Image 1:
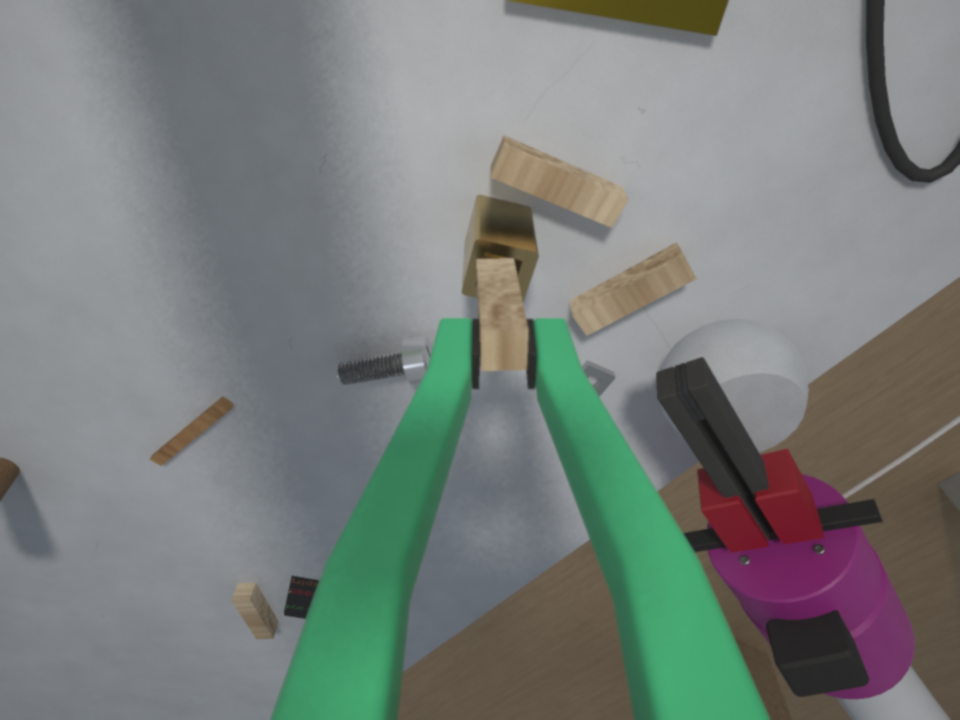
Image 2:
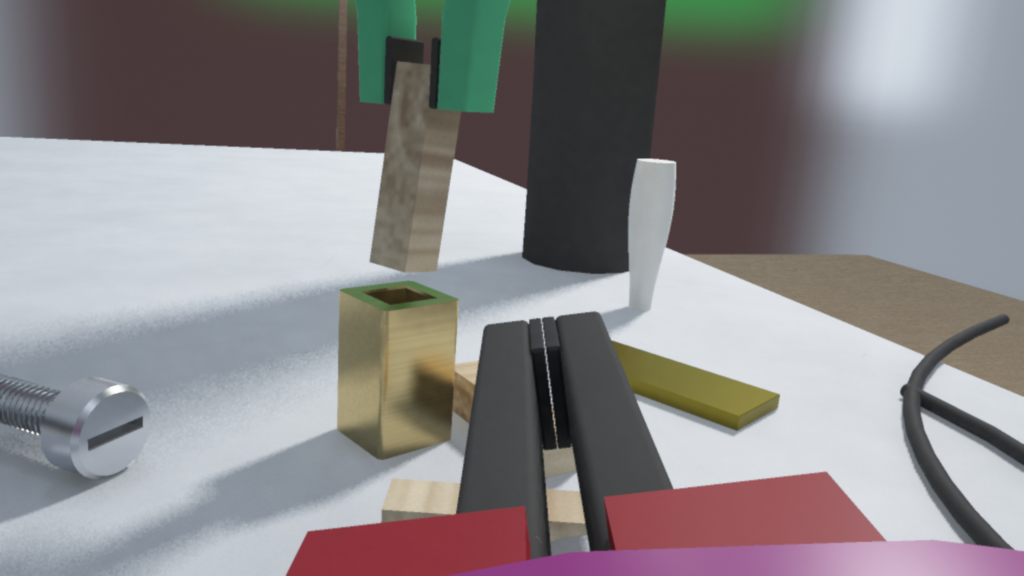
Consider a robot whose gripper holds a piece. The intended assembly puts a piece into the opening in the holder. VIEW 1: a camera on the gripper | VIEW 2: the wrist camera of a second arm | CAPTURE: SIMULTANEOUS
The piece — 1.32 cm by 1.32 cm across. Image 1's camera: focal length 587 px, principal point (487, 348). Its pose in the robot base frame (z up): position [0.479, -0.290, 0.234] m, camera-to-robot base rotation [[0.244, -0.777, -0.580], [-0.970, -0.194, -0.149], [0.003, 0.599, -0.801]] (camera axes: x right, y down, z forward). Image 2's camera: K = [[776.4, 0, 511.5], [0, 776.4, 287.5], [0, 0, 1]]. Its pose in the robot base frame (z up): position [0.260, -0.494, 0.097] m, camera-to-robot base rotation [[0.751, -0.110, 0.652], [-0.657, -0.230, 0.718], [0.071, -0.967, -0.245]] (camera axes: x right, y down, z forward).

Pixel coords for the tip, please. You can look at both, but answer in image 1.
(495, 276)
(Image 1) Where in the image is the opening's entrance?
(499, 274)
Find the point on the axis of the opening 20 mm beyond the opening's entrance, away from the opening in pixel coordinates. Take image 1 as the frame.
(500, 303)
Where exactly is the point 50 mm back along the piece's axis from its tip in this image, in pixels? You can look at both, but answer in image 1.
(503, 344)
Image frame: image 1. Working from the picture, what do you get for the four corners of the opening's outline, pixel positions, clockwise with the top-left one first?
(485, 253), (522, 262), (512, 293), (476, 286)
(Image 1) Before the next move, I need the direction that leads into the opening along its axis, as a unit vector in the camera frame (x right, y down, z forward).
[0.00, -0.60, 0.80]
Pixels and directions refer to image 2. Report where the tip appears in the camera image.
(403, 266)
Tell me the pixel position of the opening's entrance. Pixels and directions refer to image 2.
(398, 294)
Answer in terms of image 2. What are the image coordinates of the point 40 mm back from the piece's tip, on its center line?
(424, 120)
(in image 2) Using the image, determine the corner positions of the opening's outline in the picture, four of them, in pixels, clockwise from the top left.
(362, 291), (406, 286), (435, 297), (390, 304)
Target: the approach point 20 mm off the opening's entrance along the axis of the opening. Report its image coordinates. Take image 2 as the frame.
(401, 222)
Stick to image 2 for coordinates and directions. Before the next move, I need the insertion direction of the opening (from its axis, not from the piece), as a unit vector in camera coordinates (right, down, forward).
[-0.07, 0.97, 0.24]
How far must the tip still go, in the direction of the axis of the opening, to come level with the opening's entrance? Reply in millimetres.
7 mm
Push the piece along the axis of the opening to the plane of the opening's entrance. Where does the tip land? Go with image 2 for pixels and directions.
(402, 291)
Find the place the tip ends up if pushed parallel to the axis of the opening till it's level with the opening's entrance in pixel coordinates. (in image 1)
(494, 266)
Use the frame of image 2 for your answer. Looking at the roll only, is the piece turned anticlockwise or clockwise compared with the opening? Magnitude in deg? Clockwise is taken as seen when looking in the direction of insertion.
Anticlockwise, 14.0°
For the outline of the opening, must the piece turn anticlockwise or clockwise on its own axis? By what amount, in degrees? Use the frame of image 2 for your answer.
Clockwise, 14.0°
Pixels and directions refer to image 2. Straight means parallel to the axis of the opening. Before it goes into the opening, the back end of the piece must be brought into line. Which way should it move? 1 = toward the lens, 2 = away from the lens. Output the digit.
1
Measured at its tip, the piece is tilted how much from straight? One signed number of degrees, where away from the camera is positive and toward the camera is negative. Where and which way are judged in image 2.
-3.8°
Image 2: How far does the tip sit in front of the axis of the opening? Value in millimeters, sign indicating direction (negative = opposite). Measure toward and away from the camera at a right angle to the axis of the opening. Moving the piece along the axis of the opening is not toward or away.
-4
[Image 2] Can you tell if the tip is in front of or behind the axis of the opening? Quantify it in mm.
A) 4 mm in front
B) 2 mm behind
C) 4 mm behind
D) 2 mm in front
C
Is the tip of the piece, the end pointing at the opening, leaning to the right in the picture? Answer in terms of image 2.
No
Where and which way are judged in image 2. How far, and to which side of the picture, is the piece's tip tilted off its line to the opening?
6.0° to the left
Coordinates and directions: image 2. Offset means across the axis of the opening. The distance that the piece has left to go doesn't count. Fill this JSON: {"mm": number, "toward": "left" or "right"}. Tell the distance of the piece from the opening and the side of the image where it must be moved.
{"mm": 1, "toward": "left"}
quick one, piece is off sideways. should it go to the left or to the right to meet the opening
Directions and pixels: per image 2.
to the left
